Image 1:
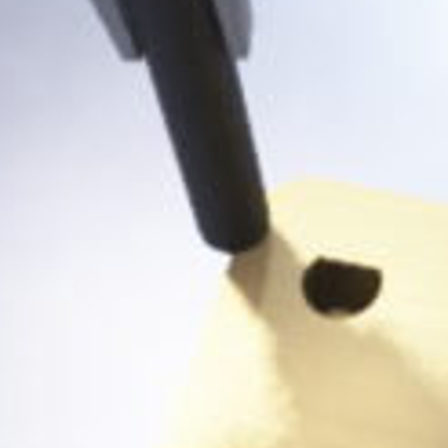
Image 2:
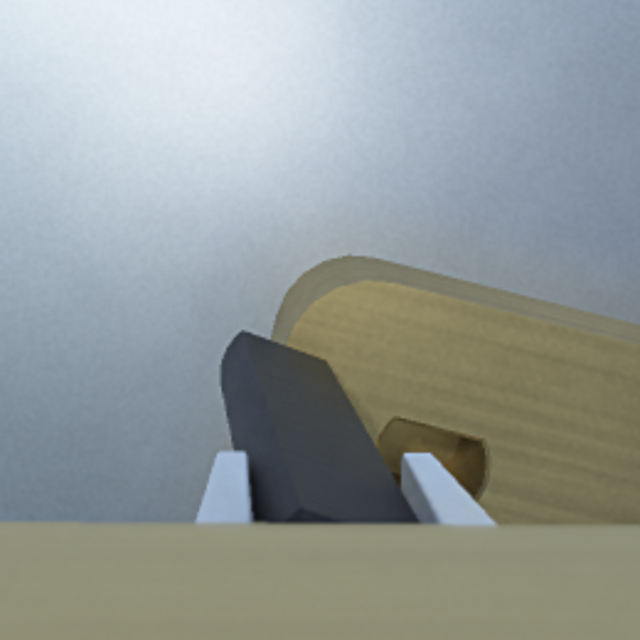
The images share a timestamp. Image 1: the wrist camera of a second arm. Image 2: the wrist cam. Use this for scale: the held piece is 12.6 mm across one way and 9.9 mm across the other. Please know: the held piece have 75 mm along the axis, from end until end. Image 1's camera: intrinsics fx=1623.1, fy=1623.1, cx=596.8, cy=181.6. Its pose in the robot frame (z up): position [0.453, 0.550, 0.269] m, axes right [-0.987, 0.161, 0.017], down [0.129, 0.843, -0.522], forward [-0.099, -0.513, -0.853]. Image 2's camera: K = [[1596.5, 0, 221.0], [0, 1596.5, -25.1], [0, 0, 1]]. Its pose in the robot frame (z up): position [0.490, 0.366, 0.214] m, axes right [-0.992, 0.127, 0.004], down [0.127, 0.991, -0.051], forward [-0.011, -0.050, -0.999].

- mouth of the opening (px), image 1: x=342, y=282
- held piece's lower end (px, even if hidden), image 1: x=235, y=223
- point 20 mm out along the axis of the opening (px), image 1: x=327, y=223
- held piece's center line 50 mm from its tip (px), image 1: x=188, y=50
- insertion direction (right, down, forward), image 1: [-0.02, 0.52, 0.85]
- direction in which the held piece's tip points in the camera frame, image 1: [-0.05, 0.53, 0.85]
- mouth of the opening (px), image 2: x=431, y=463
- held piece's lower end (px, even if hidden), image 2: x=273, y=374
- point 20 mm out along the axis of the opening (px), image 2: x=457, y=511
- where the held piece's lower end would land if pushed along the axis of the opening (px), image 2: x=273, y=370
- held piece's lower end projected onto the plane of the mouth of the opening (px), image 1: x=237, y=229

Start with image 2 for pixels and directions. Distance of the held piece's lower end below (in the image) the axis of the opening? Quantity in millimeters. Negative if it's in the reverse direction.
-10.8

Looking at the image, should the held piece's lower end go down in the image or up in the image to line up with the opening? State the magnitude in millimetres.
down, 10.8 mm

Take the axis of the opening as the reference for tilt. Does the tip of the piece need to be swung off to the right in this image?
Yes.

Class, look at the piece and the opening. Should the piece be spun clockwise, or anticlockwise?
anticlockwise

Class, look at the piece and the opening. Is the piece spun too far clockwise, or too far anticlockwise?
clockwise

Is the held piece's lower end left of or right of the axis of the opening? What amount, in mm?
left, 18.6 mm

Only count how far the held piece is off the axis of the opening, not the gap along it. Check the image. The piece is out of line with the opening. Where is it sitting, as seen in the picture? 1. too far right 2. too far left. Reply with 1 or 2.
2
